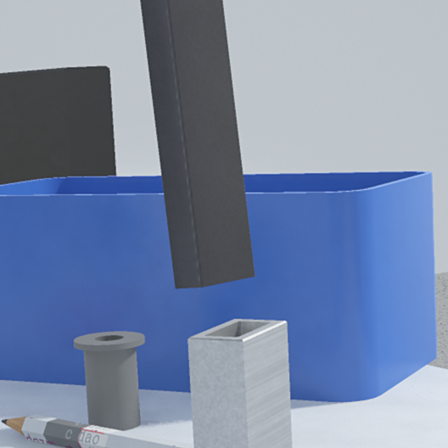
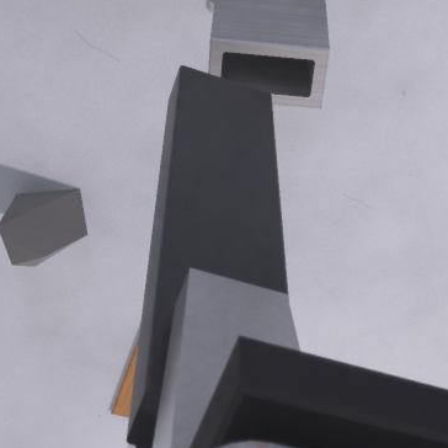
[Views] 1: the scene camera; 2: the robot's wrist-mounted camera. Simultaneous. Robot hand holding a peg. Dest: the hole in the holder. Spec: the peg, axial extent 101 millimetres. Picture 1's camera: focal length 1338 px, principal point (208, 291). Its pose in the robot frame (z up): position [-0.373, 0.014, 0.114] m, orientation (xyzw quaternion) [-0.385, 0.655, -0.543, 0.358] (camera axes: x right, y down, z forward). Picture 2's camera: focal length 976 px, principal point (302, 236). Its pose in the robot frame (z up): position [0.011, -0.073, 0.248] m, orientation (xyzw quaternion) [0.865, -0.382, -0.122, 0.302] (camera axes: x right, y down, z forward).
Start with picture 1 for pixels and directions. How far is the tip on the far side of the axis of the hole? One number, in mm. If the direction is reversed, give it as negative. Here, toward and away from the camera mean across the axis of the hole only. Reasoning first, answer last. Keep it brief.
Picture 1: tip at (215, 282), hole at (238, 328)
Picture 2: tip at (220, 98), hole at (267, 74)
Let g be the gap along the axis, d the offset away from picture 1's camera, and s the offset to the right in picture 1
s ≈ -5.2 mm
In picture 1 it looks 11.8 mm out along the axis: 0.98 g + 0.18 d = 11.8
In picture 2 it looks -10.0 mm across the axis (right is positive): 0.92 d + 0.38 s = -10.0
Solving: g = 13.6 mm, d = -8.7 mm
Final answer: -8.7
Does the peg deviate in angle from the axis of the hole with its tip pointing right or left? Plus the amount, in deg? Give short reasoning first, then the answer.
Tip at (215, 282)
50 mm back along its center line: (191, 81)
If it were straight, that would be at (205, 80)
The difference has a component of 13.8 px left
At about 4.07 px/mm, that's 13.8 / 4.07 = 3.4 mm
Its tail end leans asin(3.4 / 50) = 4° that way, so its tip points right
Final answer: 4° right
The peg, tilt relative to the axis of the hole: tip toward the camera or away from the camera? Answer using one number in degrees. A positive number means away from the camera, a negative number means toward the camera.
-4
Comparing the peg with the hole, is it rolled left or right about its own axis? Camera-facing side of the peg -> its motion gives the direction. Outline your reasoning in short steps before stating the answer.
Across its tip, its midline runs from (201, 283) to (229, 281)
Matched to the hole, that would run from (199, 283) to (232, 281)
So it's rolled about 15° left
Final answer: left
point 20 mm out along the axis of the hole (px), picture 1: (234, 251)
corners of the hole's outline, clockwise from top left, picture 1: (203, 335), (239, 320), (272, 322), (237, 337)
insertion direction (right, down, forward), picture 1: [0.05, 0.99, 0.15]
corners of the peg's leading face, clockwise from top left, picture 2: (180, 64), (272, 94), (257, 131), (167, 103)
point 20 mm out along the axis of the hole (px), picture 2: (266, 121)
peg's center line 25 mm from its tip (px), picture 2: (219, 153)
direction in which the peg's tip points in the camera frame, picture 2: [-0.06, -0.54, 0.84]
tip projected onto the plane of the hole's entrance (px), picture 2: (222, 68)
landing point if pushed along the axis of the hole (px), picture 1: (218, 336)
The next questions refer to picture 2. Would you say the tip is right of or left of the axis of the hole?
left
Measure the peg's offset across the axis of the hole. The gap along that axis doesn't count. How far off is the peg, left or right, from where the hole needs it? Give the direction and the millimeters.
10.1 mm left
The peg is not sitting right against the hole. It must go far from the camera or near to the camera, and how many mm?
Far from the camera, by 1.0 mm.
